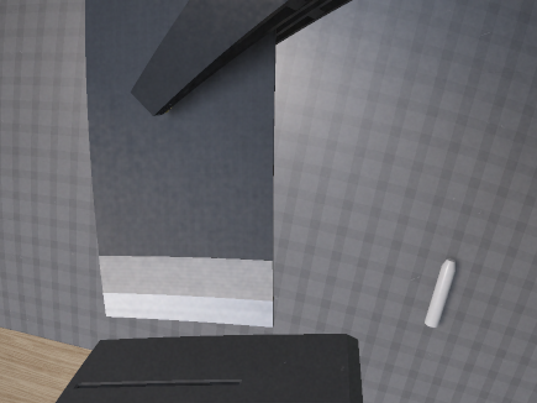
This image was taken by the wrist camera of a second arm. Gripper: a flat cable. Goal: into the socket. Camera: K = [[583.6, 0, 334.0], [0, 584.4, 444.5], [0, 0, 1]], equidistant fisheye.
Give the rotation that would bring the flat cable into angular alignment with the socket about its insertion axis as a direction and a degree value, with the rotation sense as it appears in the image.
anticlockwise 9 deg

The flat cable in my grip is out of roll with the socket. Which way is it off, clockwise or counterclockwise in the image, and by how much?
Clockwise, by 9°.

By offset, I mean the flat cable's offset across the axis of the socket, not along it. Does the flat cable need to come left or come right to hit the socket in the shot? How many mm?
Left, 6.4 mm

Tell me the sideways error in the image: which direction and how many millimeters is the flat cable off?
Right, 6.4 mm

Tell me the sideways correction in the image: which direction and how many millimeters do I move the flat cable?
Left, 6.4 mm

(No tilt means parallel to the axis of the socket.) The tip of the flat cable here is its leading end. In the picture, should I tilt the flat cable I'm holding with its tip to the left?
No

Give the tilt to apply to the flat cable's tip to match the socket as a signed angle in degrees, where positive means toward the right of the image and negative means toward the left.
+3°

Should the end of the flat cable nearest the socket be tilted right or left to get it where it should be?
right
